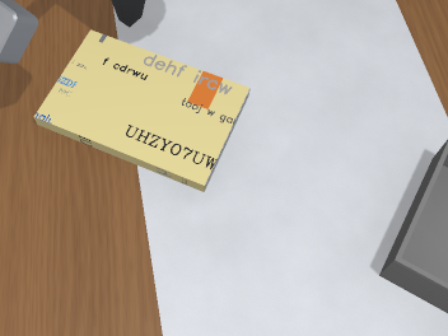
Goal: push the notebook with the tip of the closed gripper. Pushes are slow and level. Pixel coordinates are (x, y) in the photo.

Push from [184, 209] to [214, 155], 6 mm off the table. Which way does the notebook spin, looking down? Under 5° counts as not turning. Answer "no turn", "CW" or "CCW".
CCW
